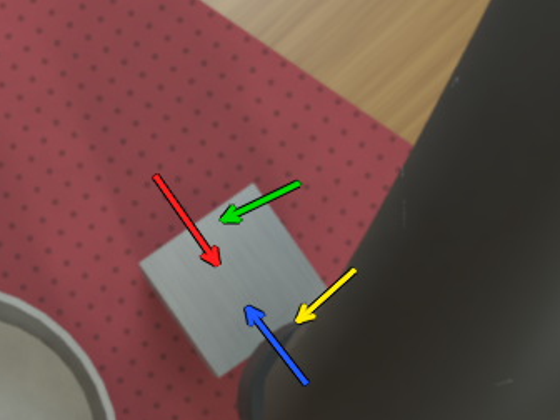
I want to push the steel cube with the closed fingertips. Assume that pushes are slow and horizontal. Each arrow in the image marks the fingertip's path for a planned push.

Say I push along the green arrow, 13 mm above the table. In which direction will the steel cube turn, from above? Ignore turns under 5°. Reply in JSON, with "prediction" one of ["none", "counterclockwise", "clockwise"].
{"prediction": "counterclockwise"}
